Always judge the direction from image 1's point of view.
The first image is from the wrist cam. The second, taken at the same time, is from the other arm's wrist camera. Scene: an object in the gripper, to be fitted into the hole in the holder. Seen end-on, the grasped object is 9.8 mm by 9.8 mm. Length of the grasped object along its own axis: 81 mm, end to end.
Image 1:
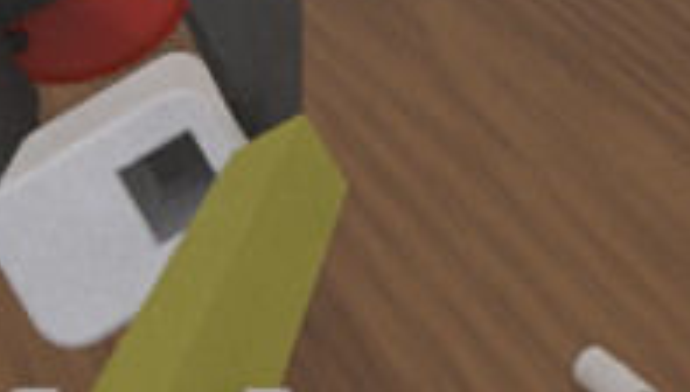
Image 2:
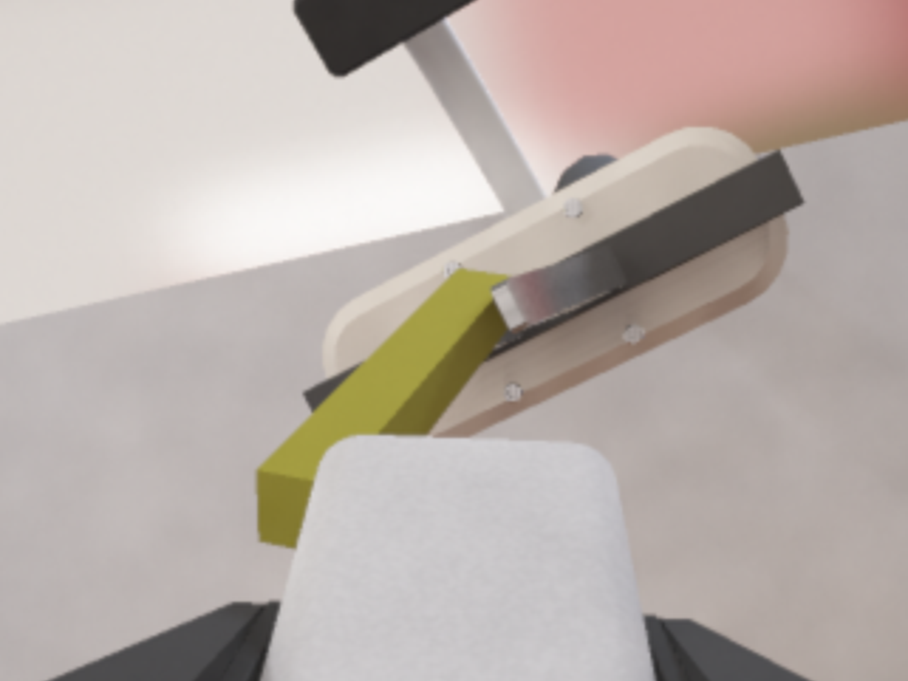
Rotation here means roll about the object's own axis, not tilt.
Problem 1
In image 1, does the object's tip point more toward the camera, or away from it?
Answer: away

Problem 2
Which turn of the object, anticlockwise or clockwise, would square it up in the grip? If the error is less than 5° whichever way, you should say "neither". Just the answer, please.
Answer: clockwise
